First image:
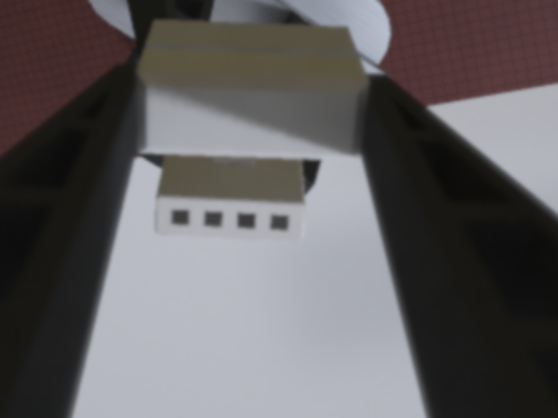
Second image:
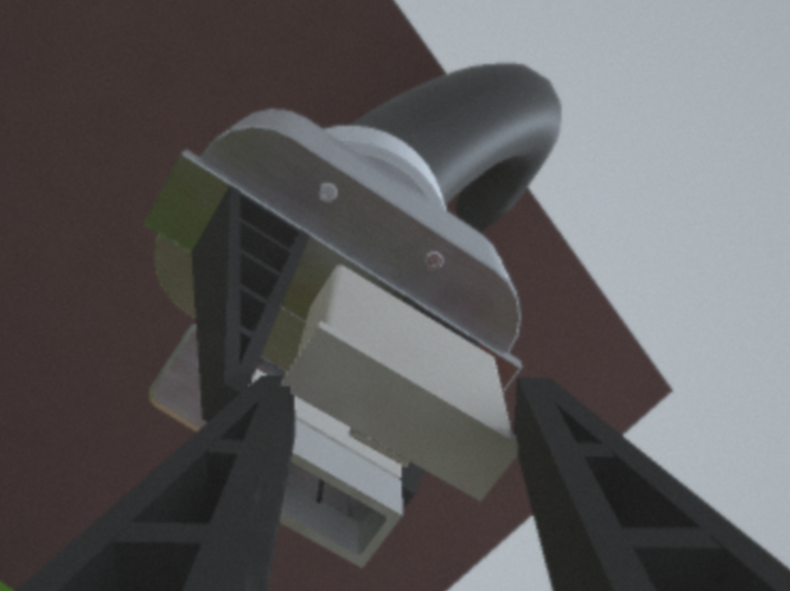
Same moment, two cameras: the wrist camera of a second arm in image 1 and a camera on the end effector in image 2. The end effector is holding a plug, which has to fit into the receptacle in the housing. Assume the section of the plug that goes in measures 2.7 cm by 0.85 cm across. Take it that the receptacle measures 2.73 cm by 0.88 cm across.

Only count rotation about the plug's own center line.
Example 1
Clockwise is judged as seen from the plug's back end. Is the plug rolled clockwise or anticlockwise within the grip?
Clockwise

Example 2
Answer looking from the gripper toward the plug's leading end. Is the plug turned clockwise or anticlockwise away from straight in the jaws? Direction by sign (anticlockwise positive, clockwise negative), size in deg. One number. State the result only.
-32

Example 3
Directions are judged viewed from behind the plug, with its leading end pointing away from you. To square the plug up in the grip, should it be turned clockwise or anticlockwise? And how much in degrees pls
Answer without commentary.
Anticlockwise, 32°

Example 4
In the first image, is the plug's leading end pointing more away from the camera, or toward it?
Toward
